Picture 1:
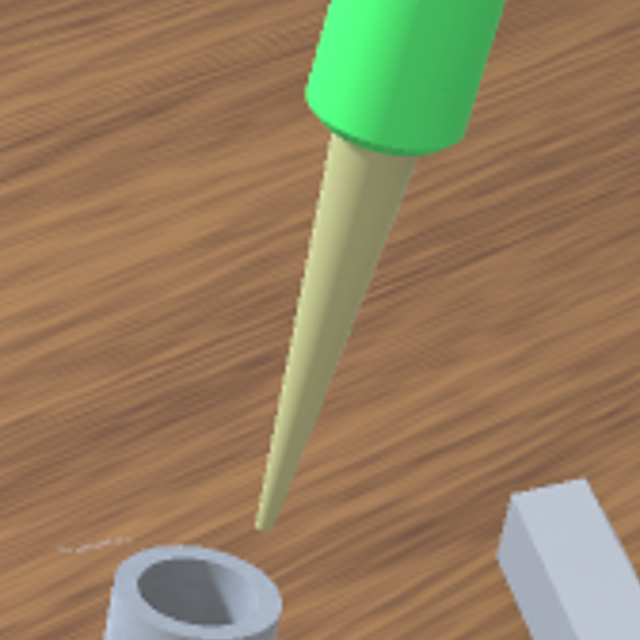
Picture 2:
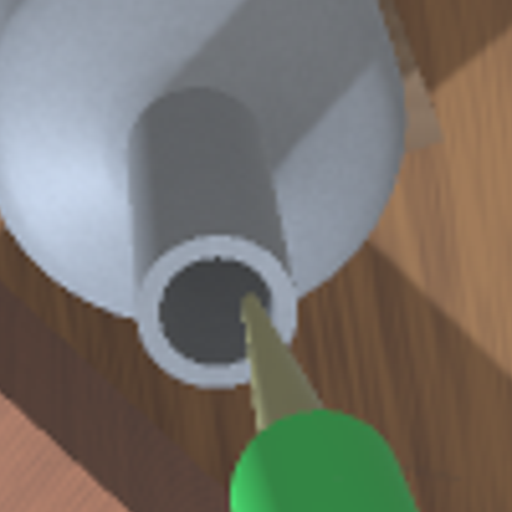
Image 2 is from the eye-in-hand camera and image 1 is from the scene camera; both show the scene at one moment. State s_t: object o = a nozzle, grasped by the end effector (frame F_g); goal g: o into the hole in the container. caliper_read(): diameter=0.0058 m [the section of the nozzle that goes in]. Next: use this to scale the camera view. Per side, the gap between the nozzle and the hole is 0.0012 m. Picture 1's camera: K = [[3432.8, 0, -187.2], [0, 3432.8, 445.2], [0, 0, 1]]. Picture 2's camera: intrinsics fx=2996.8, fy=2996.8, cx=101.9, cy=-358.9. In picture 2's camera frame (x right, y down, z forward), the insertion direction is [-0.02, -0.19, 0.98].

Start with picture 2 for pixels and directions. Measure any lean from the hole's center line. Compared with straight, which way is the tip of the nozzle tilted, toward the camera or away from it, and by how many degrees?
Away from the camera, 2.4°

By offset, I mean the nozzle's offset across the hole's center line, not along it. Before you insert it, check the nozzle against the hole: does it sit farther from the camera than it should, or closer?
Closer

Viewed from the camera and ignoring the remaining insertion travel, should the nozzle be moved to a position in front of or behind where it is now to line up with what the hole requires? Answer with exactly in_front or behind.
behind
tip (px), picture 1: (264, 527)
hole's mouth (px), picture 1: (197, 591)
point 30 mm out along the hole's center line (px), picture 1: (271, 195)
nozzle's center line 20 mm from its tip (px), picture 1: (339, 268)
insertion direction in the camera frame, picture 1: [-0.10, 0.85, 0.52]
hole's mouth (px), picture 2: (216, 312)
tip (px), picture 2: (250, 302)
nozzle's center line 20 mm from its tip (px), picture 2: (290, 417)
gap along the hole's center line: 5 mm
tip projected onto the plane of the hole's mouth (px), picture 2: (245, 271)
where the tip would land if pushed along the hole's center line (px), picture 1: (250, 595)

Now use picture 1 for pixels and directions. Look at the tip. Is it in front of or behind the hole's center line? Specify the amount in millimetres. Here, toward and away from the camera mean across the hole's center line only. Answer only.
1 mm behind

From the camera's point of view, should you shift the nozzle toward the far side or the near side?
The near side
